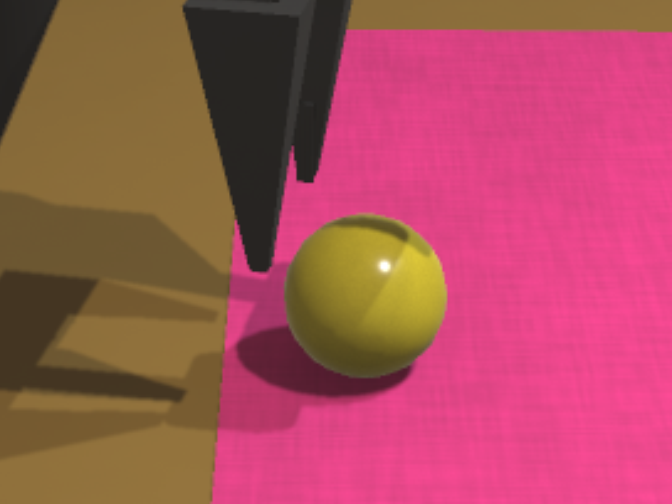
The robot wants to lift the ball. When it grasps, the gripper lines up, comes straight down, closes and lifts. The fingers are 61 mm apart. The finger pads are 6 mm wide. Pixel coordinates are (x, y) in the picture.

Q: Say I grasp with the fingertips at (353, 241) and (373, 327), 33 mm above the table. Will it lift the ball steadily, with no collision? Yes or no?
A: Yes
